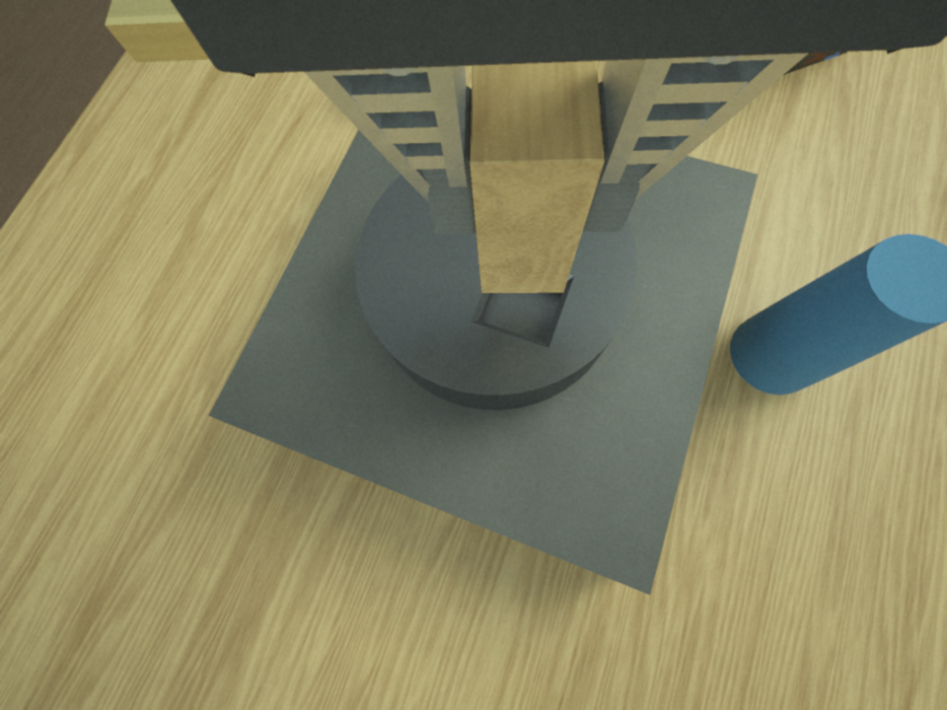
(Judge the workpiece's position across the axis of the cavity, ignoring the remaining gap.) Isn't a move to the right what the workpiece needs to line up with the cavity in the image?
Yes
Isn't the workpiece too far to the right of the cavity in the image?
No
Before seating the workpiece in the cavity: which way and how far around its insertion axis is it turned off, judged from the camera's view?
counterclockwise 20°
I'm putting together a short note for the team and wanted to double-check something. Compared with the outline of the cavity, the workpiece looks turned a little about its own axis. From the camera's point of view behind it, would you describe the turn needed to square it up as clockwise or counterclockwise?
Clockwise
